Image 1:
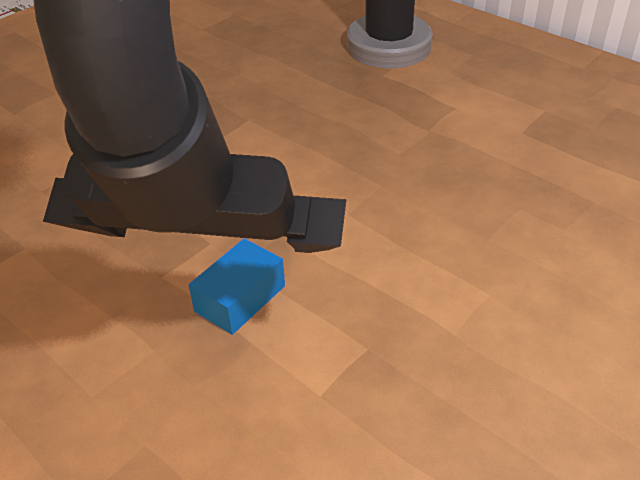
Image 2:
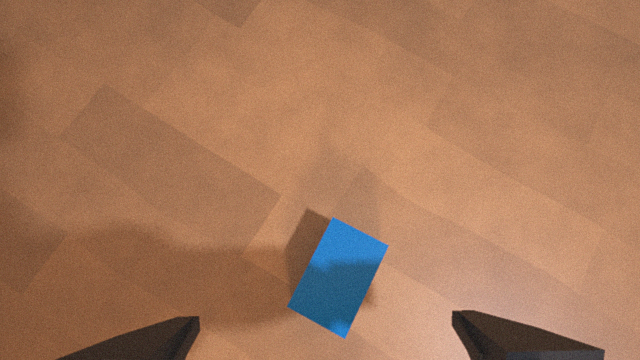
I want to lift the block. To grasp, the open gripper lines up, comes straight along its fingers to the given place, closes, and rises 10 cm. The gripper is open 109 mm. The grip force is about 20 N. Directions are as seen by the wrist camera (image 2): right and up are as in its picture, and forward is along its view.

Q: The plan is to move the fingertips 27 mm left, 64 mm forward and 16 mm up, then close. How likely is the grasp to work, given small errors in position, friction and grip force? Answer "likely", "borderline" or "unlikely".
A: unlikely

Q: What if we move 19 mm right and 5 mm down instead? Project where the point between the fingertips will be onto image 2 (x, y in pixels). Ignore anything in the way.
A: (369, 331)

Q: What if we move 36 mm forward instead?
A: (324, 294)
